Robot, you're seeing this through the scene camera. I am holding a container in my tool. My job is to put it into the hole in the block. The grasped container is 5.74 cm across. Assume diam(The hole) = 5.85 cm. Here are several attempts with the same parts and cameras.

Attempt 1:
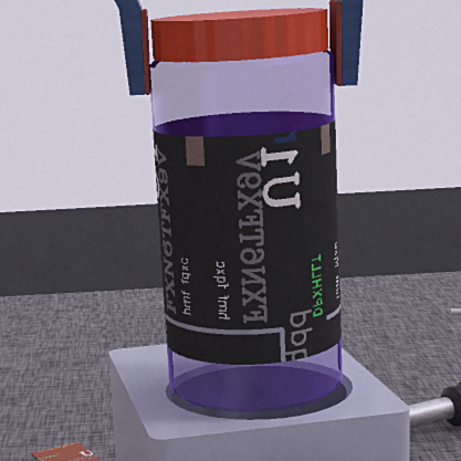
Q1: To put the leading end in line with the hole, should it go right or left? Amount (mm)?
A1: 1 mm right
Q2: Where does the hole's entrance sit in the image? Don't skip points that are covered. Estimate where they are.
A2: [258, 387]
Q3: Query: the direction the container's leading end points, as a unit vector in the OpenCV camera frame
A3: [0.06, 0.97, 0.25]

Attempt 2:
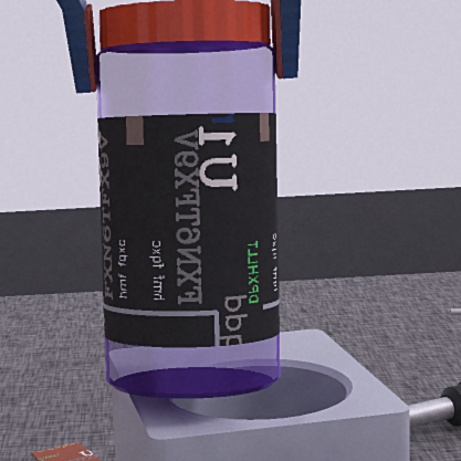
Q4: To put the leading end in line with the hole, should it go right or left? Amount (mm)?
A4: 22 mm right
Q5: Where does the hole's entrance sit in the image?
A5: [258, 387]
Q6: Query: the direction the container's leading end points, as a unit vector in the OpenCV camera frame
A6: [0.03, 0.99, 0.11]

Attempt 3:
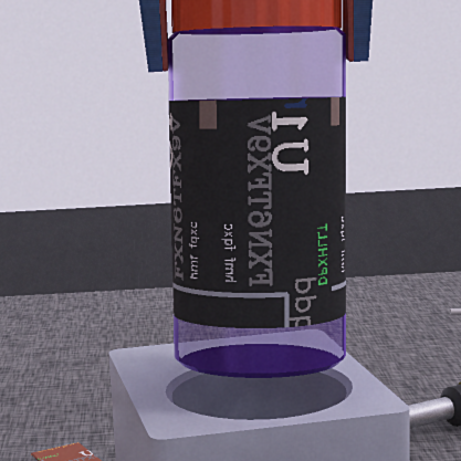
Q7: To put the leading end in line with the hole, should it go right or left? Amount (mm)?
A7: 1 mm left
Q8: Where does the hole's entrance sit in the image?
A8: [258, 387]
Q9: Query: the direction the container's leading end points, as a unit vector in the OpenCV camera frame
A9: [0.02, 0.99, 0.15]

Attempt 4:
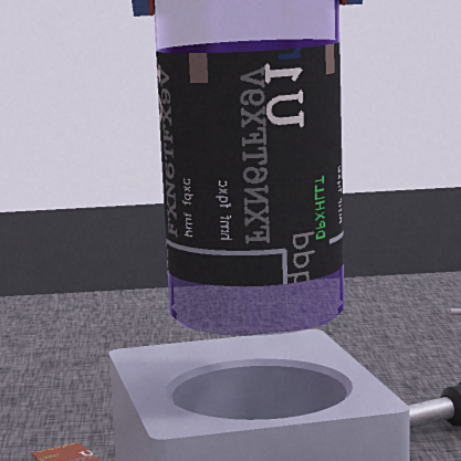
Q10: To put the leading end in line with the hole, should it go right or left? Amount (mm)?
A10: 0 mm
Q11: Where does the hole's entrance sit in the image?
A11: [258, 387]
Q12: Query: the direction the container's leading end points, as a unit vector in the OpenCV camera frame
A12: [0.05, 0.97, 0.24]

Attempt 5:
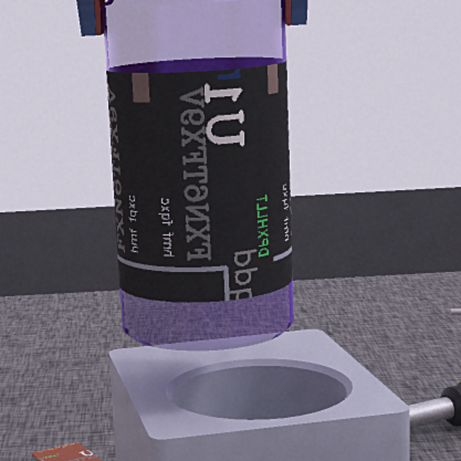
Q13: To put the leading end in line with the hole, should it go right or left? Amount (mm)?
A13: 16 mm right
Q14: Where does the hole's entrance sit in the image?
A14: [258, 387]
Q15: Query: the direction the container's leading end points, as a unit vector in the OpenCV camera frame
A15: [0.05, 0.97, 0.24]

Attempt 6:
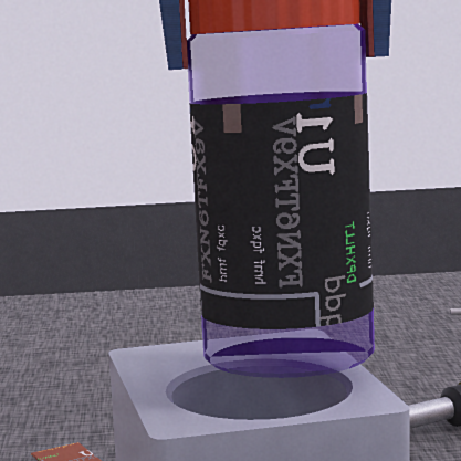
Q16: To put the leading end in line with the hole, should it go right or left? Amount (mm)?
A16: 10 mm left
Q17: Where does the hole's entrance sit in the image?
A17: [258, 387]
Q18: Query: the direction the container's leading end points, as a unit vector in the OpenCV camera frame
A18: [0.06, 0.98, 0.19]

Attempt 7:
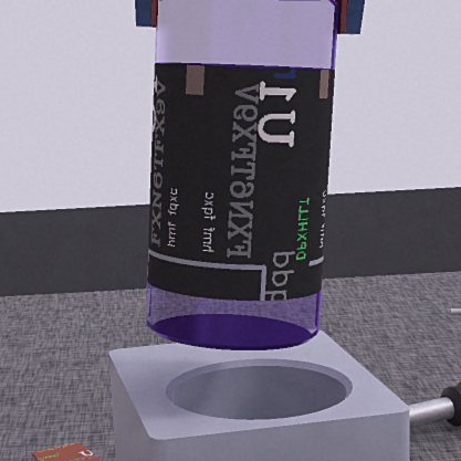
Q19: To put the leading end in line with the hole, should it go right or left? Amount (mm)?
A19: 8 mm right
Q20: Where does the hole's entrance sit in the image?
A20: [258, 387]
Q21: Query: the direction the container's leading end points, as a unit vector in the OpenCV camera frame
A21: [-0.04, 0.98, 0.19]

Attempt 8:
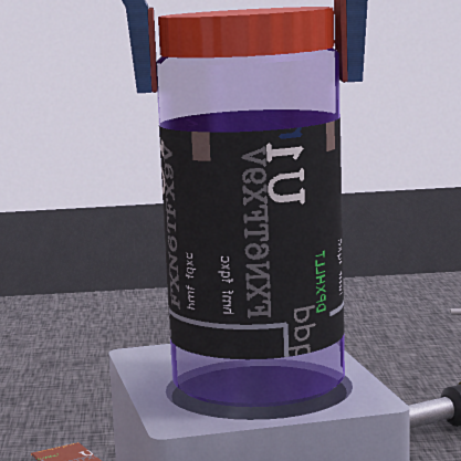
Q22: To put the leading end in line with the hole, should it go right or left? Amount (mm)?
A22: 0 mm
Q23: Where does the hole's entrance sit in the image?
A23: [258, 387]
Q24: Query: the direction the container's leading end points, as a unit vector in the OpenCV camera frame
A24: [0.05, 0.97, 0.24]
